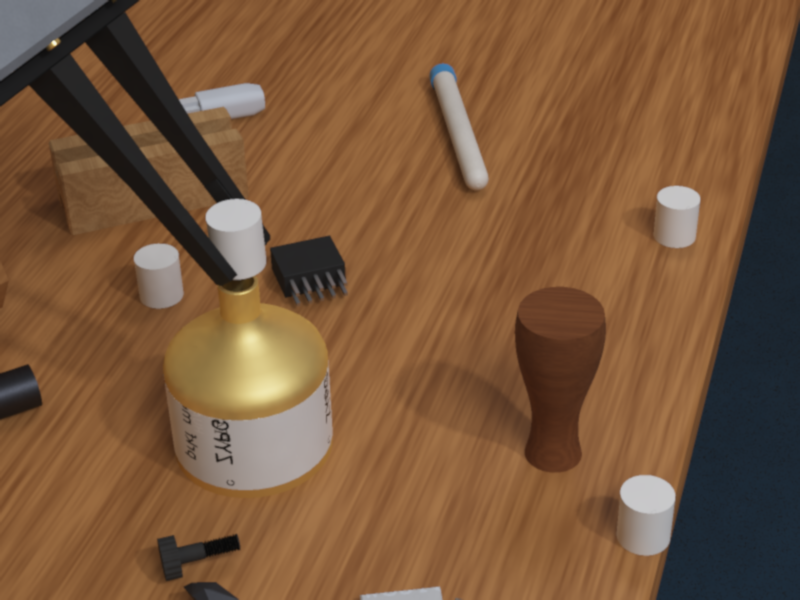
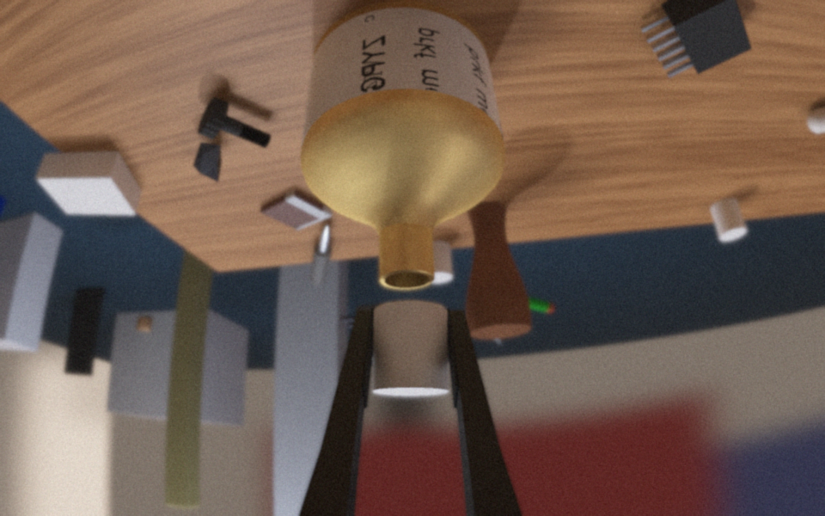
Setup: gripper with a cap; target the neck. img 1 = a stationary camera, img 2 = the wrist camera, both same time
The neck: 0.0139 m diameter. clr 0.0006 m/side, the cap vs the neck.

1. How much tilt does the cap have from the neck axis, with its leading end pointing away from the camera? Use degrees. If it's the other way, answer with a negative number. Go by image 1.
1.7

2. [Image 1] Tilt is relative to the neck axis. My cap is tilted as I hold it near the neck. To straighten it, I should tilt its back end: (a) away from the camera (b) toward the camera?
a

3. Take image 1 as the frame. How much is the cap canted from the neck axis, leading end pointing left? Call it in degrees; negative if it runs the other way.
-1.2

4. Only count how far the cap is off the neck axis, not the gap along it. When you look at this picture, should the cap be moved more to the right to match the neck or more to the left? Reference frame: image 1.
left

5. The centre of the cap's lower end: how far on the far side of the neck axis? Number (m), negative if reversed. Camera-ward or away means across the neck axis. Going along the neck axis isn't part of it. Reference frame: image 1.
-0.0002
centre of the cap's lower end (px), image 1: [239, 263]
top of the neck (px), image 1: [237, 281]
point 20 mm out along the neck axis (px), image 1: [232, 233]
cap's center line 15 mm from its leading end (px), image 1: [234, 227]
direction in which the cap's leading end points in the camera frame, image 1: [0.03, 0.78, 0.63]
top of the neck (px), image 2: [407, 280]
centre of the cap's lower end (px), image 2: [410, 311]
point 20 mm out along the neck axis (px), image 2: [410, 359]
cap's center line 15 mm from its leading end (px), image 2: [410, 371]
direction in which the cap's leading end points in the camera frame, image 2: [0.00, -0.92, 0.40]
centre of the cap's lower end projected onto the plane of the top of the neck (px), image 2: [409, 282]
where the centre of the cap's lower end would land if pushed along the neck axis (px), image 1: [241, 281]
